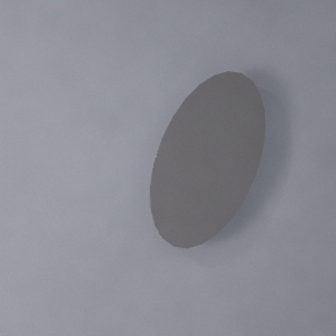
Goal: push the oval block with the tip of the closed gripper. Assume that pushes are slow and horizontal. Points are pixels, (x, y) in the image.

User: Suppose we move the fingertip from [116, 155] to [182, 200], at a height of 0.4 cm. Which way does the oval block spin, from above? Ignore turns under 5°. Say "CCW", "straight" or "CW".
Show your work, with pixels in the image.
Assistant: In the image, it goes mostly right.
The center of mass is at [206, 159].
The push's line passes below the center of mass.
Pushing right, below the center of mass, turns it counterclockwise.
Answer: CCW
